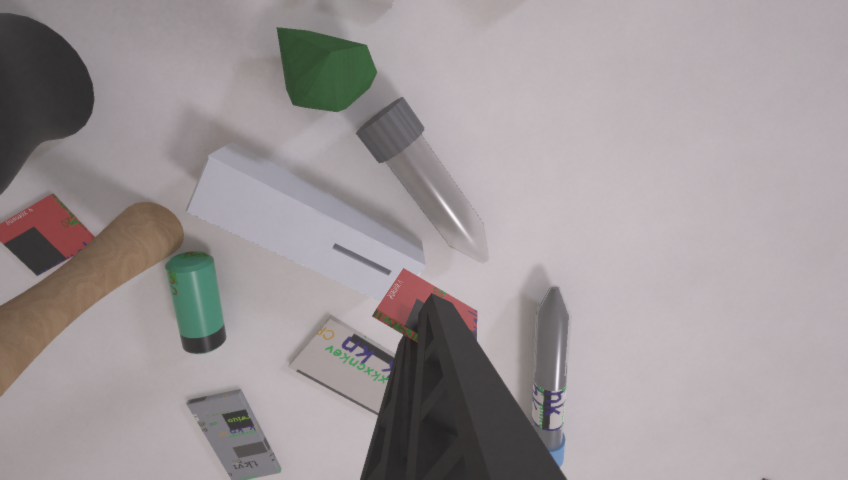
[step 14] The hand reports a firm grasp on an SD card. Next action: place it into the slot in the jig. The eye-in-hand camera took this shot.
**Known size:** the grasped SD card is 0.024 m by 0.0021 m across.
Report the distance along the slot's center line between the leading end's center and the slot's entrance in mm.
44.2 mm
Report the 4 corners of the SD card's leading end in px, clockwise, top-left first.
(403, 267), (477, 310), (473, 316), (400, 273)
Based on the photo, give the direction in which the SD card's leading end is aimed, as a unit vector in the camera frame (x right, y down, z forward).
[0.13, -0.20, 0.97]
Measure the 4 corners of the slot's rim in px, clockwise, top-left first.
(334, 243), (391, 270), (388, 275), (331, 248)
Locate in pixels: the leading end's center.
(438, 292)
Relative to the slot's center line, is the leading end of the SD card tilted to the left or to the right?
Right
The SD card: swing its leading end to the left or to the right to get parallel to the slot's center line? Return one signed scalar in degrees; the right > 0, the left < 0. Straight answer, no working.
-12
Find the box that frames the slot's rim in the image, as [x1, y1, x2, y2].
[331, 243, 391, 275]
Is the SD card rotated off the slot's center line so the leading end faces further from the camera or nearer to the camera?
Further
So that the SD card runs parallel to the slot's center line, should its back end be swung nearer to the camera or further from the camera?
Further
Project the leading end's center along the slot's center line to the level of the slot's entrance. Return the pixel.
(426, 231)
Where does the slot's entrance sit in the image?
(362, 259)
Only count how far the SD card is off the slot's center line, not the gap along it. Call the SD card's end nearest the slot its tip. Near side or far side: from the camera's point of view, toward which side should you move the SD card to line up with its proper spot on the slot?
Far side
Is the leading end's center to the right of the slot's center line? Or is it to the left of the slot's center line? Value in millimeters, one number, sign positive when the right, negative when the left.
24.5
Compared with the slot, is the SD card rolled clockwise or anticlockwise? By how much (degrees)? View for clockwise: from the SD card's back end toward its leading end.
2 deg anticlockwise
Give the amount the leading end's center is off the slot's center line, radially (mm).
27.1
